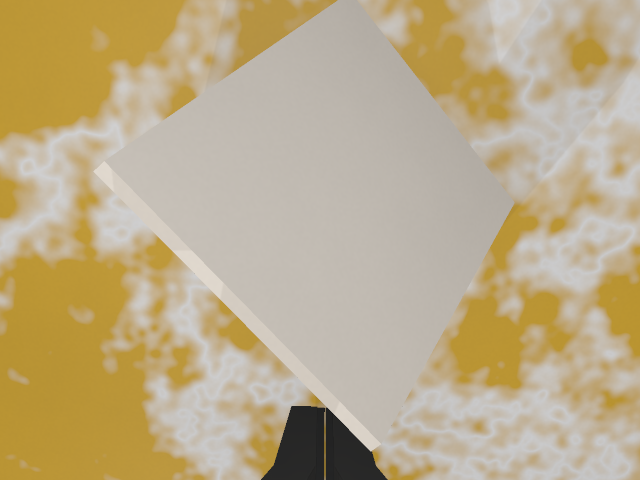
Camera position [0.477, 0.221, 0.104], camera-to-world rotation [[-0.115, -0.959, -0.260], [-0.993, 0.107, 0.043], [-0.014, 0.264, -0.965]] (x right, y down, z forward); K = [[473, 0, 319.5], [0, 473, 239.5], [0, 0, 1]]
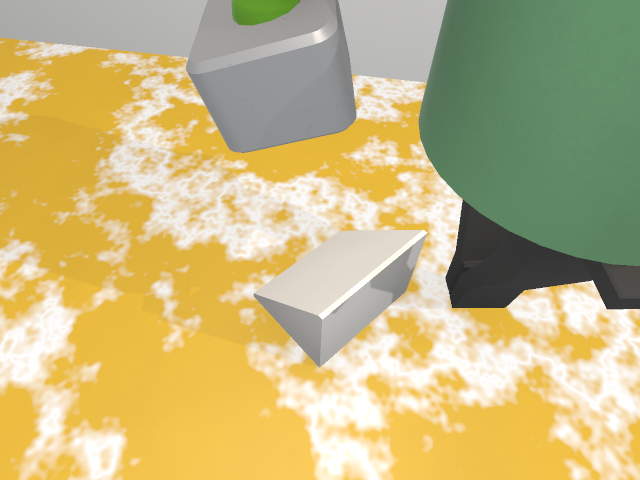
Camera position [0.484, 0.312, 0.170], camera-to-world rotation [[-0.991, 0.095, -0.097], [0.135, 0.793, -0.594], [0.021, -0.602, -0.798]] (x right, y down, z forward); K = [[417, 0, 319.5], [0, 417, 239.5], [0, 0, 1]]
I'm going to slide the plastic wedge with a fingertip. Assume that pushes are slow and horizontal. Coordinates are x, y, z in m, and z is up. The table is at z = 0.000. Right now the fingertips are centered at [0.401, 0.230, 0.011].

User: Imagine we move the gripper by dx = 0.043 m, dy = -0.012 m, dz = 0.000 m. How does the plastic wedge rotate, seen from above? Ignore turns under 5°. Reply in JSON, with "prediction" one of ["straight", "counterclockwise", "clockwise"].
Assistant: {"prediction": "counterclockwise"}

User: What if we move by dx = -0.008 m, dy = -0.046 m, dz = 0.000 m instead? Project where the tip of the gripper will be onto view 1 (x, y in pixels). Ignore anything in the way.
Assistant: [523, 462]

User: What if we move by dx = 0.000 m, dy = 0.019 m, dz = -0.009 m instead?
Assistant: [249, 431]
